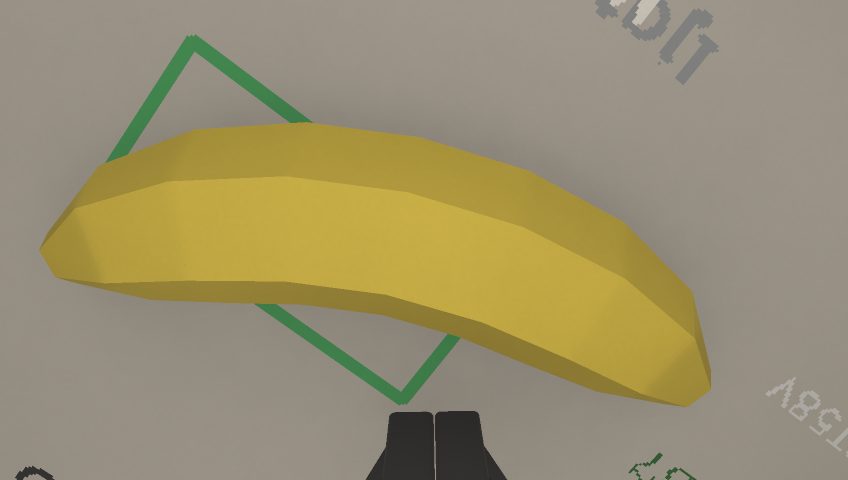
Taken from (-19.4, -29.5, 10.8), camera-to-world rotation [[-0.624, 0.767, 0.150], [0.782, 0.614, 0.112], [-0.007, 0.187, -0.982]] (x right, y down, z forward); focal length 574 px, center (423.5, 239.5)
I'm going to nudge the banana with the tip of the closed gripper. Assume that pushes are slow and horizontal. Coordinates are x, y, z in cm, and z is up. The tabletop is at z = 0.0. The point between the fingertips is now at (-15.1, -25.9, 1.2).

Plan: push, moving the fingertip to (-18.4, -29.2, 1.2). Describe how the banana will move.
It slides, and turns counterclockwise by about 15° (seen from above).
